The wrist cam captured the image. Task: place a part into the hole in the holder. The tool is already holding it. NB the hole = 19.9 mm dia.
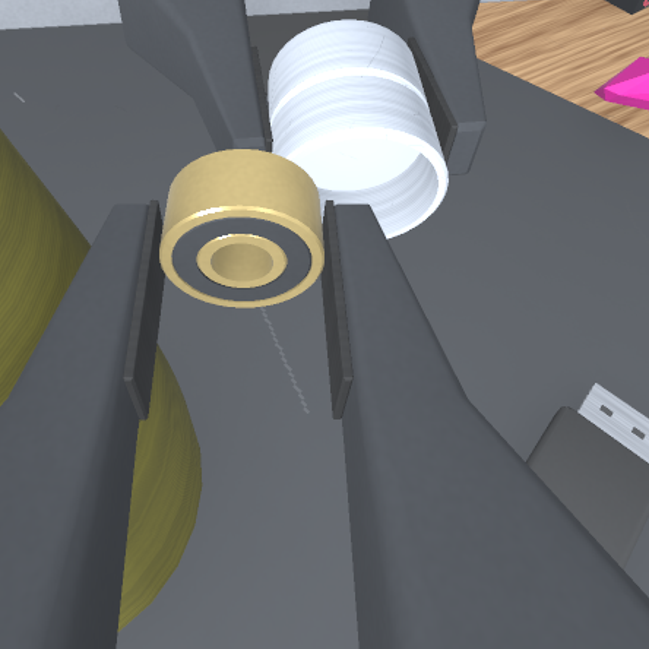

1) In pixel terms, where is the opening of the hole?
(358, 193)
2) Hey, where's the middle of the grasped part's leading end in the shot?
(244, 204)
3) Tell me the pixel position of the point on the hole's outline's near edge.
(360, 138)
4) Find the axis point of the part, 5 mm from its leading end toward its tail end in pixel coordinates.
(242, 235)
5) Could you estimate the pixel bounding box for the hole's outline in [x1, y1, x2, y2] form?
[280, 138, 438, 240]
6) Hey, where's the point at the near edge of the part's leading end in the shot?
(235, 149)
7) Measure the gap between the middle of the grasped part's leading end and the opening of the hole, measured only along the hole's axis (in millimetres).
1.6
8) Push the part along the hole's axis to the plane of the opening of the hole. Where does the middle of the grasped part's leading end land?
(244, 194)
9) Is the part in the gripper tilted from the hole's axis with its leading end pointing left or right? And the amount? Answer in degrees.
0 degrees
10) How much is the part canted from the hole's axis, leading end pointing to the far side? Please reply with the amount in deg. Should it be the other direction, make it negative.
+3
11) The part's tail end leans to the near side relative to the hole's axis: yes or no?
yes
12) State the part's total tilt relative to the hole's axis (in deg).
3
